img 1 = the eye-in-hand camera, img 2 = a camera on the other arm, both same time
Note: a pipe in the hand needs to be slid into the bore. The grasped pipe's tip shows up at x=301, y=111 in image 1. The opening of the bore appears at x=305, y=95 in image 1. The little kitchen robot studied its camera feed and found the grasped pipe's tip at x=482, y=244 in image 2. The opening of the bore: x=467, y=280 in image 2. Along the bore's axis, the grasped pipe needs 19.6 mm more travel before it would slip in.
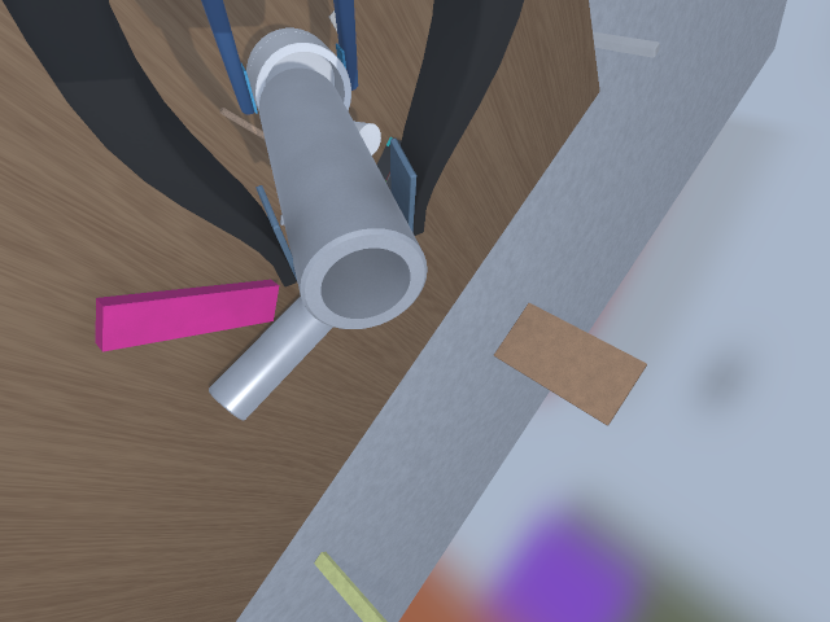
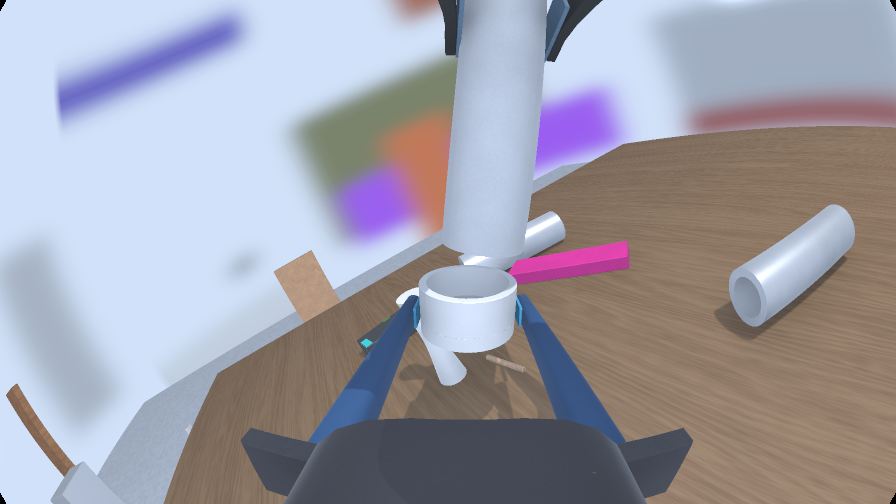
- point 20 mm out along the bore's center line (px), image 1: x=316, y=110
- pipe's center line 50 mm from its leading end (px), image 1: x=319, y=159
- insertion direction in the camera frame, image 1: [-0.40, -0.64, 0.65]
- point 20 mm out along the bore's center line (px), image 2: x=468, y=242
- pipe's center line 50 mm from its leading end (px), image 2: x=494, y=140
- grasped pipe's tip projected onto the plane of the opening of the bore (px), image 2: x=481, y=281
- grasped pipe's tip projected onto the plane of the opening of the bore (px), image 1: x=291, y=96
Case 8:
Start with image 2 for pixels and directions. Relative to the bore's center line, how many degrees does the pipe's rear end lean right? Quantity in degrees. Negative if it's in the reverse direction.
6.0
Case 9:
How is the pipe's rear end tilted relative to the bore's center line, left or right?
right
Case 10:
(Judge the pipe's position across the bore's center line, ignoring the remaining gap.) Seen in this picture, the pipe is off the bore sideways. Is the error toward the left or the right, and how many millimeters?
Toward the right, 7.0 mm
